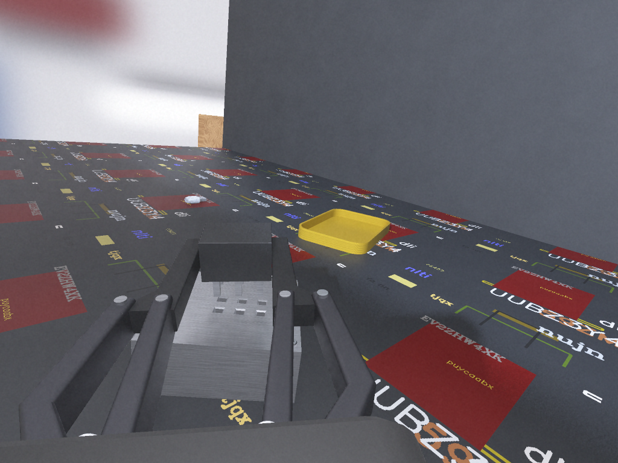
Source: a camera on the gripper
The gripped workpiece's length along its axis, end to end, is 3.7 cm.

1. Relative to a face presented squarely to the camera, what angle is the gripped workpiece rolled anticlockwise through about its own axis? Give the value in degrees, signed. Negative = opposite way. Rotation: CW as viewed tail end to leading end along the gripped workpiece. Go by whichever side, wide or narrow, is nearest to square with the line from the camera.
-6

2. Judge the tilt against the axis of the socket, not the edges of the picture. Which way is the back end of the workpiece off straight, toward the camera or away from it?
Toward the camera, by 7°.

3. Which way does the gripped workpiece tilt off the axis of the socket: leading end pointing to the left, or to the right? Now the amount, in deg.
5° right

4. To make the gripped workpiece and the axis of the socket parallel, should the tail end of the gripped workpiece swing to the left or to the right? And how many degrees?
5° right

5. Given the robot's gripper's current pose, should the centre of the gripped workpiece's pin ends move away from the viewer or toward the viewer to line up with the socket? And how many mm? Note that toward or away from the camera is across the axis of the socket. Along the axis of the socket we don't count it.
2 mm toward

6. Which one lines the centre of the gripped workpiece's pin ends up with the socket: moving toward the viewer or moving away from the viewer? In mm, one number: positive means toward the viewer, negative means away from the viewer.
2

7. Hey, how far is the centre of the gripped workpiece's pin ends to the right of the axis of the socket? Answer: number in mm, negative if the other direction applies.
-2

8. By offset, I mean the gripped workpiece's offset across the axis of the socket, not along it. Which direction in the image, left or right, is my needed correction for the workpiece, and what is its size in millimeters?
Right, 2 mm

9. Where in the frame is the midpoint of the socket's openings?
[241, 306]

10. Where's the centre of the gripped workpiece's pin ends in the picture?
[239, 288]

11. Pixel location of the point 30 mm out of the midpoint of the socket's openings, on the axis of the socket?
[244, 259]

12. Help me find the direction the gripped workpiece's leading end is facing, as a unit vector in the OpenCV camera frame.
[-0.05, 0.90, 0.43]

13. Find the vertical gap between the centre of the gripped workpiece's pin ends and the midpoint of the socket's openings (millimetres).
11

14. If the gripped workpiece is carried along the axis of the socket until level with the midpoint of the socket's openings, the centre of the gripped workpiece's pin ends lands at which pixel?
[238, 304]

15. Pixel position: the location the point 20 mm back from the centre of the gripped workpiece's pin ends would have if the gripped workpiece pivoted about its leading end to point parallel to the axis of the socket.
[241, 257]
